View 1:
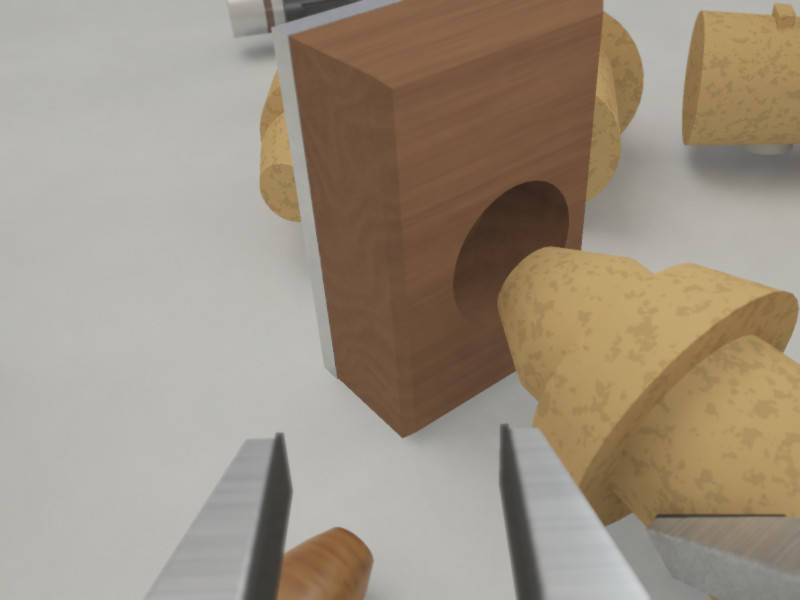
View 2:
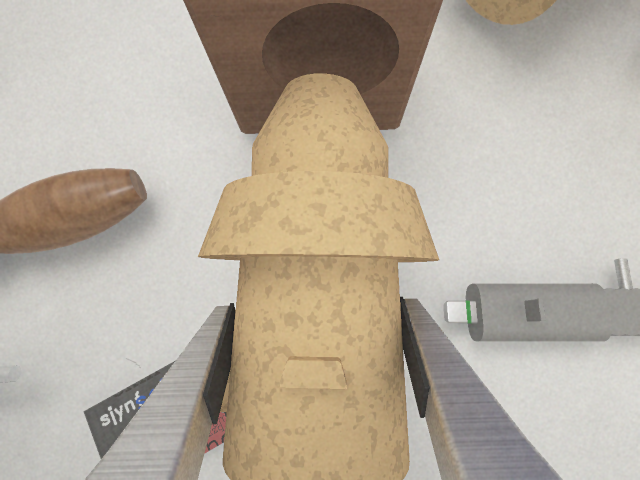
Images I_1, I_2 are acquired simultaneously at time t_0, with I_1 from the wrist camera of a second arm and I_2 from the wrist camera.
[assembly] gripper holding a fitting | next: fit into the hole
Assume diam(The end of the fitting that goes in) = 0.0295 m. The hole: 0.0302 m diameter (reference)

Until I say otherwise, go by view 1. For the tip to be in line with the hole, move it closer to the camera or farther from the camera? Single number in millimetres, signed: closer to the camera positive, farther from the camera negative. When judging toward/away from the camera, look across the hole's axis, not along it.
-0.4
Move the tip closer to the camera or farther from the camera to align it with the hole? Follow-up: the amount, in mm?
0.4 mm farther
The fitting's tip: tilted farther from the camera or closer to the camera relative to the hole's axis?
closer
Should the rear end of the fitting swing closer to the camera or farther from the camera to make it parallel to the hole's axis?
closer
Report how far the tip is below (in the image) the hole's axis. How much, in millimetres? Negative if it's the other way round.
2.7
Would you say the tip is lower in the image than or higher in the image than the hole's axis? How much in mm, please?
2.7 mm lower
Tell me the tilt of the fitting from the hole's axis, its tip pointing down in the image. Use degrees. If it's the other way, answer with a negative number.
-8
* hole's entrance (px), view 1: [513, 255]
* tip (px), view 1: [530, 282]
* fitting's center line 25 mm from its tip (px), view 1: [630, 368]
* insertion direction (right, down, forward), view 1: [-0.61, -0.46, 0.65]
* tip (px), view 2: [321, 92]
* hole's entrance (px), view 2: [330, 60]
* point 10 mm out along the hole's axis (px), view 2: [331, 99]
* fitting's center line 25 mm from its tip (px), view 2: [319, 202]
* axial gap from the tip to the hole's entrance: 6.9 mm
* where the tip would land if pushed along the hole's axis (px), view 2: [320, 65]
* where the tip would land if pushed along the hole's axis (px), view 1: [504, 266]
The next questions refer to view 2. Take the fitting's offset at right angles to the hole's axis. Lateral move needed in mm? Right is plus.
2.2 mm
